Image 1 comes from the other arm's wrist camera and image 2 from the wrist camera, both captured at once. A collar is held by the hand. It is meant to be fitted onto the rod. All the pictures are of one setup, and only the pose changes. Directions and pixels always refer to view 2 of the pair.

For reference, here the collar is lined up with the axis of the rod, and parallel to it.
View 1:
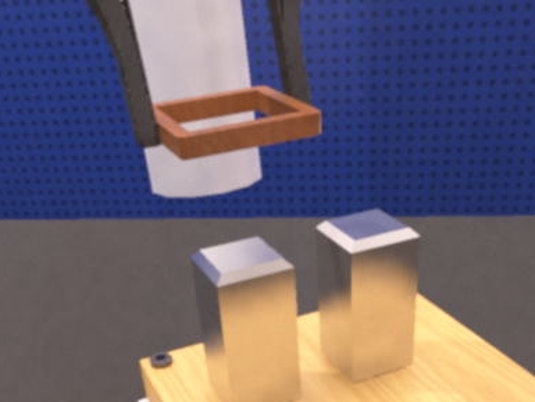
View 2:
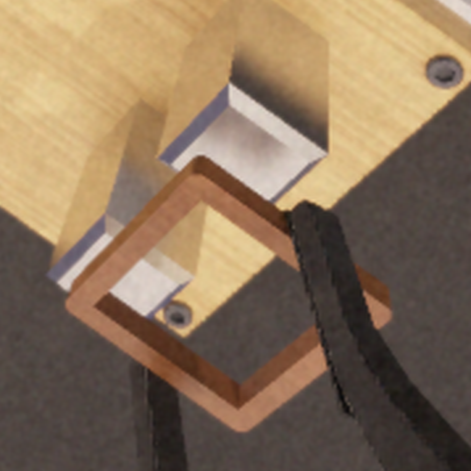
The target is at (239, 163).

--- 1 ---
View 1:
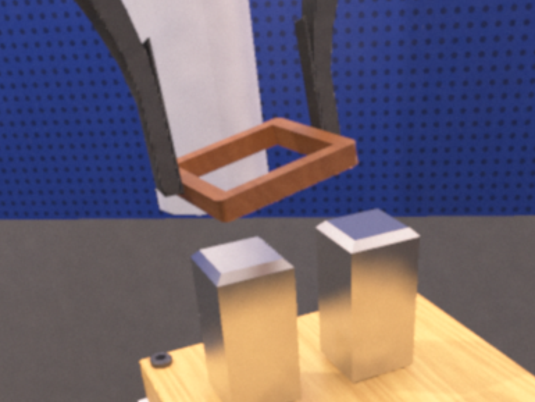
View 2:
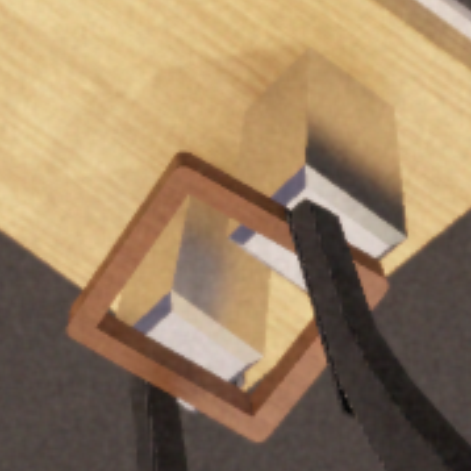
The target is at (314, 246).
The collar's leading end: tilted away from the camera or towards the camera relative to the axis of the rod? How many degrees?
Away, 7°

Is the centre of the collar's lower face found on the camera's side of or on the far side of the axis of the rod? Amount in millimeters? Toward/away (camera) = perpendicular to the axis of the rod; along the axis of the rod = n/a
Camera's side, 9.1 mm

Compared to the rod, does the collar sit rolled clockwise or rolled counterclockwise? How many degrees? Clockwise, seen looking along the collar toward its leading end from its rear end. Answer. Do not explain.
Counterclockwise, 6°

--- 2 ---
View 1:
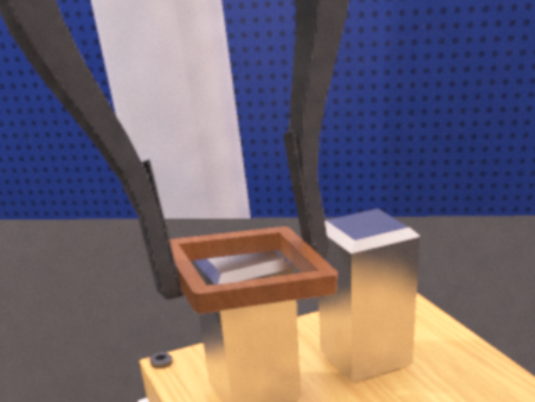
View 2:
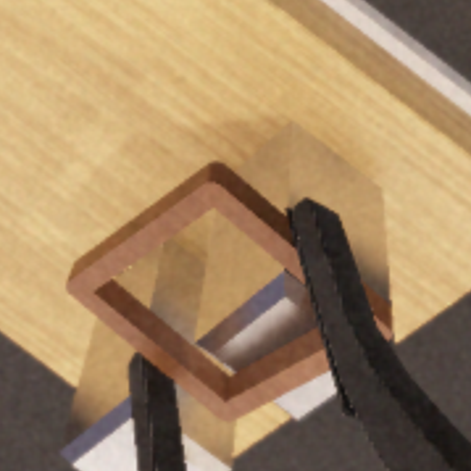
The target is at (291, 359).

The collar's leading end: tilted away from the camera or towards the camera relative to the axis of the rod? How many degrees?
Towards, 4°

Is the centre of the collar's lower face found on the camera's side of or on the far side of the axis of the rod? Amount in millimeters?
Camera's side, 12.6 mm

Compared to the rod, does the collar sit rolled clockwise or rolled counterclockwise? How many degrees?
Clockwise, 4°

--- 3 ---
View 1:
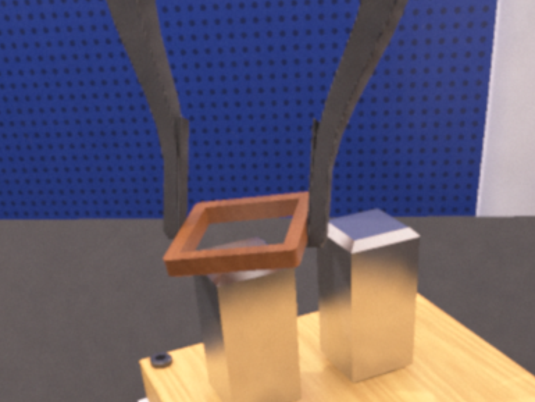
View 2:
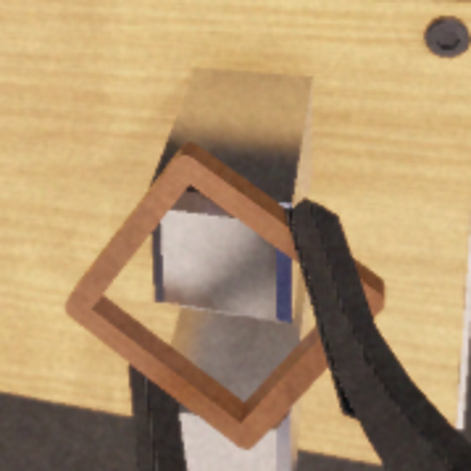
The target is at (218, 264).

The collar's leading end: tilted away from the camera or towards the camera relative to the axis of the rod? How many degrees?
Away, 7°

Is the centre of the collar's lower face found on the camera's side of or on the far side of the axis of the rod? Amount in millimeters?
Far side, 1.7 mm

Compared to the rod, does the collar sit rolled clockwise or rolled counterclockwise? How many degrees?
Clockwise, 34°
